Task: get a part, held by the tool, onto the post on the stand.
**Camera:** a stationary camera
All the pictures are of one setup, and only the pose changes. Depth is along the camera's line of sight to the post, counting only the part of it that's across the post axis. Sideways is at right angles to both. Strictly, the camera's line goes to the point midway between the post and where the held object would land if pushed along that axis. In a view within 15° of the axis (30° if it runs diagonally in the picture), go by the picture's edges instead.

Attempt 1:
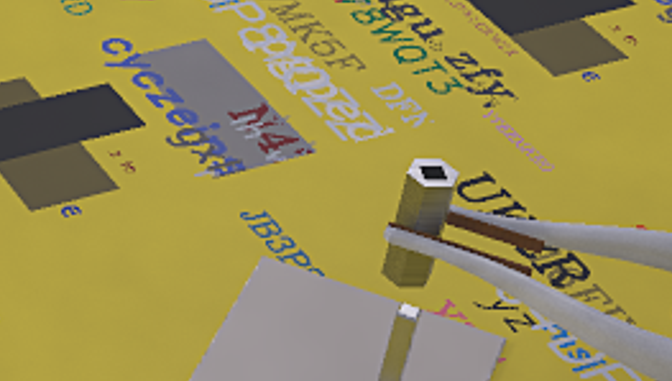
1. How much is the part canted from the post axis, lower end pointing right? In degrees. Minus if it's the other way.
0
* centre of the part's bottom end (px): (406, 274)

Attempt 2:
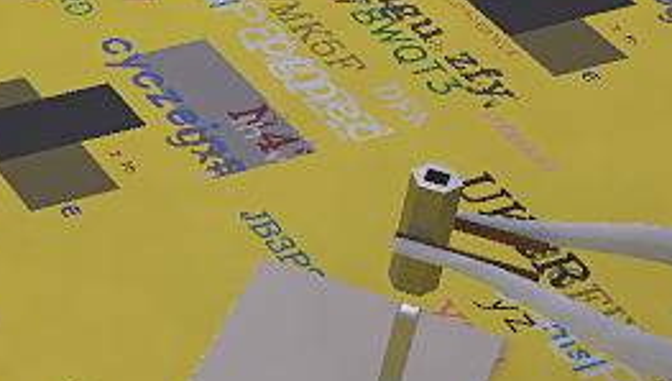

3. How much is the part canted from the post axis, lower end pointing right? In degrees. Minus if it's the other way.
1
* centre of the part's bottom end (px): (412, 281)

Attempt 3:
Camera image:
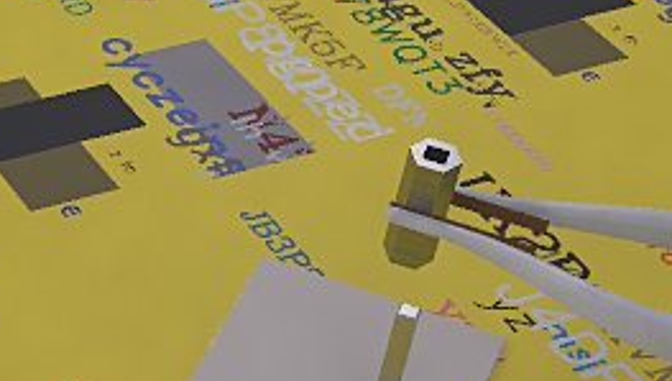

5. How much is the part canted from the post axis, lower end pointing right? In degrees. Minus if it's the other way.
-1
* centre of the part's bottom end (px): (407, 253)

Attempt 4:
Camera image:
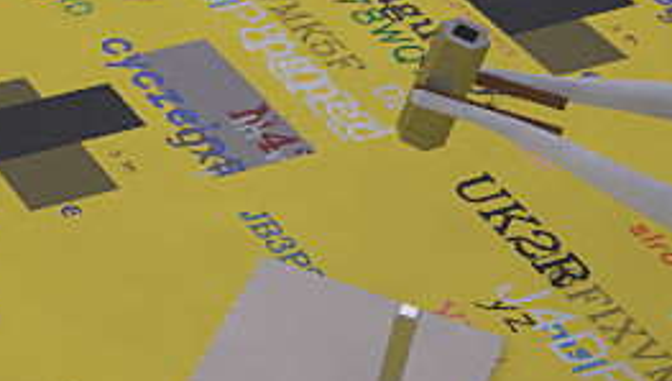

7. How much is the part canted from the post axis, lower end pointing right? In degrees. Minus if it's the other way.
-8
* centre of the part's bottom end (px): (419, 135)

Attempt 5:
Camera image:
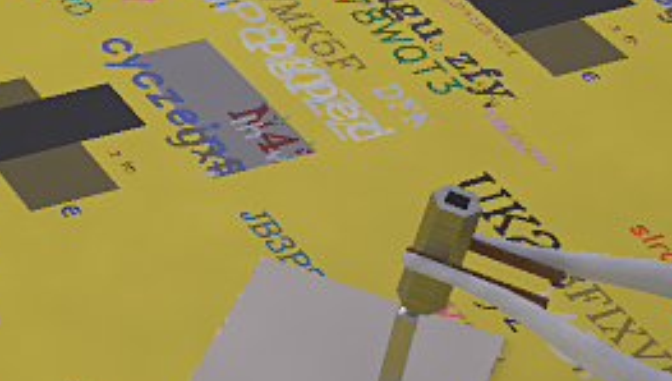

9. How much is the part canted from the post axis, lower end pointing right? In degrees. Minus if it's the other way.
-4
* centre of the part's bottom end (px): (420, 300)
